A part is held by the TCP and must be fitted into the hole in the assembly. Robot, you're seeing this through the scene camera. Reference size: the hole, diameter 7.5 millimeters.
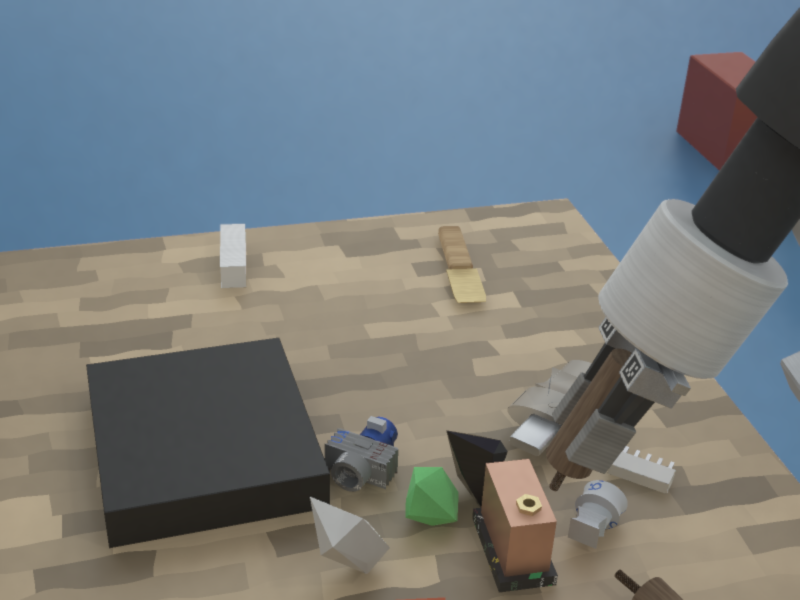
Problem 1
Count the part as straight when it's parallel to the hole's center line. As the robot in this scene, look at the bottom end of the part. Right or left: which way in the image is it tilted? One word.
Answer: left

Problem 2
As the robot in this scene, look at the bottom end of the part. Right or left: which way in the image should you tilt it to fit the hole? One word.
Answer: right

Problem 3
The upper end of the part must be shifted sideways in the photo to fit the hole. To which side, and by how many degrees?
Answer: Left, 16°

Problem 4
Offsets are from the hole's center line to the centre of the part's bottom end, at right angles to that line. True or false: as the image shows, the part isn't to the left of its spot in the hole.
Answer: True

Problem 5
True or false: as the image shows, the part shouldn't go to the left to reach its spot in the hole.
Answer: False
